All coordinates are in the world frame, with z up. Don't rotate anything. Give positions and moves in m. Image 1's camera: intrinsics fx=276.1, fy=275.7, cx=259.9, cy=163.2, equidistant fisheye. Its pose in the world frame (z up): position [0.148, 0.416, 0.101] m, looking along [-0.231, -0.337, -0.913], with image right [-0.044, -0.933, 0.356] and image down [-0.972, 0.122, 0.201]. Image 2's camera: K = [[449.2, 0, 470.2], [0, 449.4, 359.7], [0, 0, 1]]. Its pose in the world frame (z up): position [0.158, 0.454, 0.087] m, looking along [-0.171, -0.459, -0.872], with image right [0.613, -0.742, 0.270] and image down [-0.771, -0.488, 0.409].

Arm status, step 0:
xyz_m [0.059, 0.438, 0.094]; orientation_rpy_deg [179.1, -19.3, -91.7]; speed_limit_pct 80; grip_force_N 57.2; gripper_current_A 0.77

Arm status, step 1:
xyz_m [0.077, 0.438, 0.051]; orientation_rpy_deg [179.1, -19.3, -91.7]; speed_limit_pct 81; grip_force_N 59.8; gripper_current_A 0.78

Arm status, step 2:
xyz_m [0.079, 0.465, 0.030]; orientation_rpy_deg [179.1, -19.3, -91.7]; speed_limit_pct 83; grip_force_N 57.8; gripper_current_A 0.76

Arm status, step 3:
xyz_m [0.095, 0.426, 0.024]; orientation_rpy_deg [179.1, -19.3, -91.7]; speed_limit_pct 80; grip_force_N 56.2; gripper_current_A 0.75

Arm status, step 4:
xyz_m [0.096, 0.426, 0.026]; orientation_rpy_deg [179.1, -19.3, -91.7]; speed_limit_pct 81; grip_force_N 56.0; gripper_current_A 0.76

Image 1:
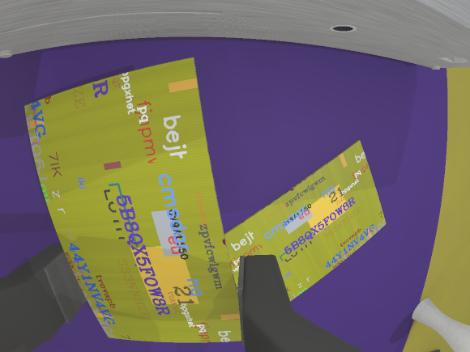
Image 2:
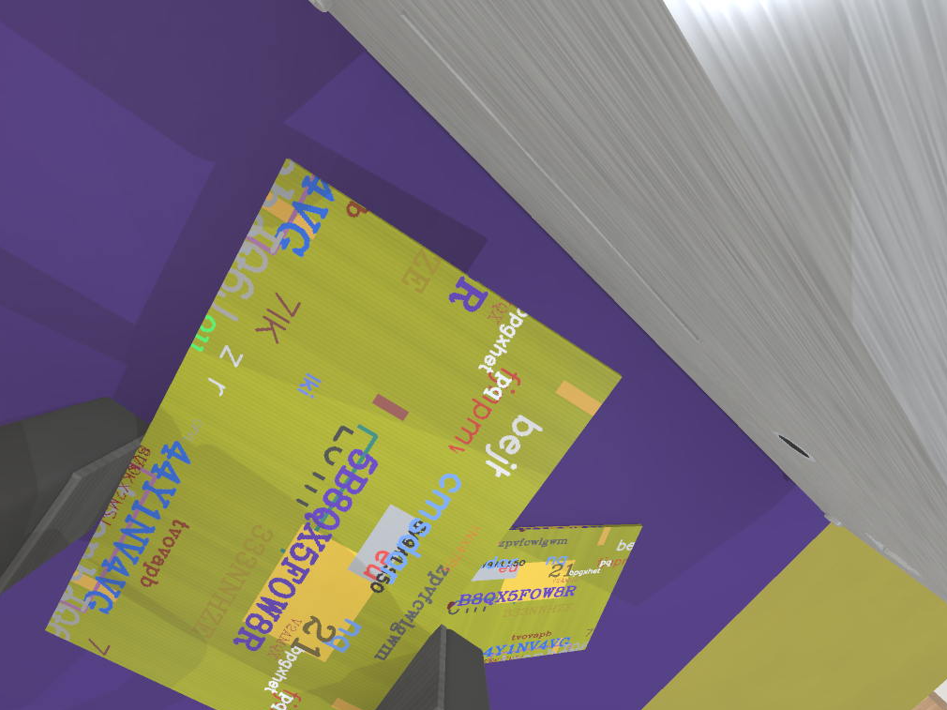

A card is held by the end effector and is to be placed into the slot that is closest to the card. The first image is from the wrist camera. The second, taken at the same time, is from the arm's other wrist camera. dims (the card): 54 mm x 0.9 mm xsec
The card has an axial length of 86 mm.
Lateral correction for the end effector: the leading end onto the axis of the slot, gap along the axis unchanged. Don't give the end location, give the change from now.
[0.000, -0.004, 0.010]
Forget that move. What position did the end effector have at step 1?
[0.077, 0.438, 0.051]
